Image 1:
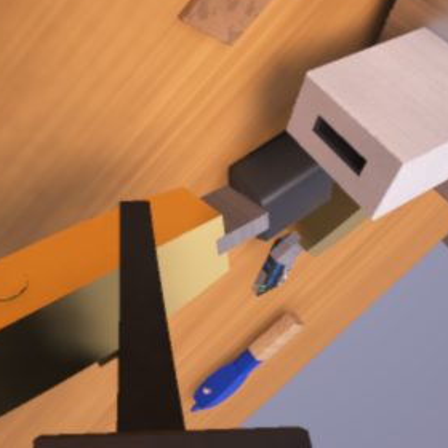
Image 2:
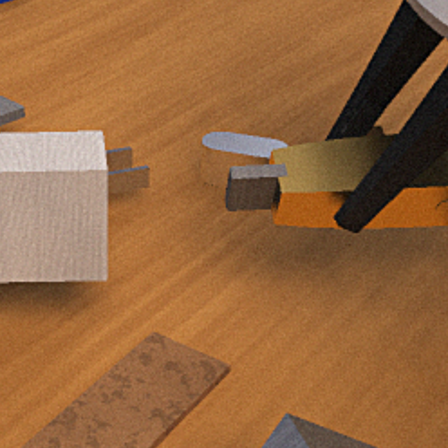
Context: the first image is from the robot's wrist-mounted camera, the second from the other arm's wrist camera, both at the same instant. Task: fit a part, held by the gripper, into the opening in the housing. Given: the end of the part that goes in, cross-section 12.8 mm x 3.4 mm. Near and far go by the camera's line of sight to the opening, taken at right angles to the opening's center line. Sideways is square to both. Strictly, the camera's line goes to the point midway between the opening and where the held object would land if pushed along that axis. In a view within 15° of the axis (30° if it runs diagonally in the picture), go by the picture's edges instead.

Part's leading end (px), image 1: x=247, y=205
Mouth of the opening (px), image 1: x=338, y=145
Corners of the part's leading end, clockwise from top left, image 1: x=227, y=185, x=267, y=211, x=269, y=226, x=229, y=199
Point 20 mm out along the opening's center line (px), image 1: x=268, y=177
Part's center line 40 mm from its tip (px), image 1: x=63, y=301
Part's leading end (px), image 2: x=228, y=189
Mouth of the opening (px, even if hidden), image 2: x=105, y=204
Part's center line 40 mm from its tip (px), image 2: x=404, y=180
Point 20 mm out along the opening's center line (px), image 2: x=192, y=203
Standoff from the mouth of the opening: 28.1 mm
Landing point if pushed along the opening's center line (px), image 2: x=105, y=191
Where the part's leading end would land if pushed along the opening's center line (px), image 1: x=349, y=156
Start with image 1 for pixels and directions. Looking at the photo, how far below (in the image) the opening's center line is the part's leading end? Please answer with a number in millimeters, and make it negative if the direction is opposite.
3.1
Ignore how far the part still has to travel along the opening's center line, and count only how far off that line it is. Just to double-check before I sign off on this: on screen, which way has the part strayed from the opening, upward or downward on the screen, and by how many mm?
Downward, 3.1 mm
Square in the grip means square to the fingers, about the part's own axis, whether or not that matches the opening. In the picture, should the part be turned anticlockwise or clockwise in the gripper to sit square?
clockwise
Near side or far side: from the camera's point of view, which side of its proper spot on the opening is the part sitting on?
Near side
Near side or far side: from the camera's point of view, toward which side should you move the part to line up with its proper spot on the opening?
Far side
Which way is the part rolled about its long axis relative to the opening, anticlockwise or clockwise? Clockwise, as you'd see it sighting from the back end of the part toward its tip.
Anticlockwise
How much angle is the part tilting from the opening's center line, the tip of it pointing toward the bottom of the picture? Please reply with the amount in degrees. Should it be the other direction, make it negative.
-2
